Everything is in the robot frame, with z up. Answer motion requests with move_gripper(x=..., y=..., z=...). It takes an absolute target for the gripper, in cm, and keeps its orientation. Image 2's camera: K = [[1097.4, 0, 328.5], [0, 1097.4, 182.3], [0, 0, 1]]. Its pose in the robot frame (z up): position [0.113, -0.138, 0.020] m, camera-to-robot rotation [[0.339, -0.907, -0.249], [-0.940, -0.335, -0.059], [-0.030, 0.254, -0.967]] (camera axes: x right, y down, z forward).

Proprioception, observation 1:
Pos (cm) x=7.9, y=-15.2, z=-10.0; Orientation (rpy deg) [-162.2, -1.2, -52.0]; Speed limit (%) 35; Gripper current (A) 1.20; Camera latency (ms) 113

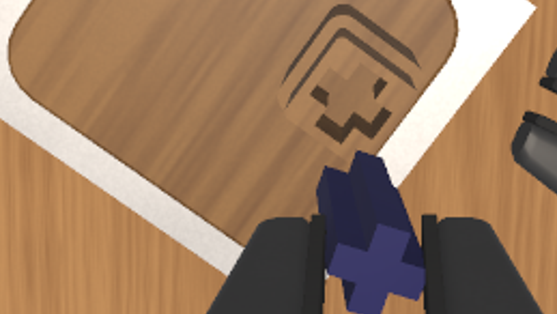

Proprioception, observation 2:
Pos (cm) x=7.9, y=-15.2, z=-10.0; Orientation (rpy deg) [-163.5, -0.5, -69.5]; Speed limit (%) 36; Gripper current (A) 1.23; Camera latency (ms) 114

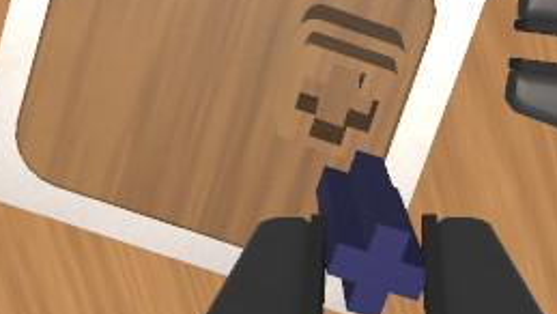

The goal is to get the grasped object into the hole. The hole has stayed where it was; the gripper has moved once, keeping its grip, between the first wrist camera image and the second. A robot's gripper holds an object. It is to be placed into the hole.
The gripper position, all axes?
x=7.9, y=-15.2, z=-10.0
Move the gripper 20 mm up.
move_gripper(x=7.9, y=-15.2, z=-8.0)
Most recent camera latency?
114 ms
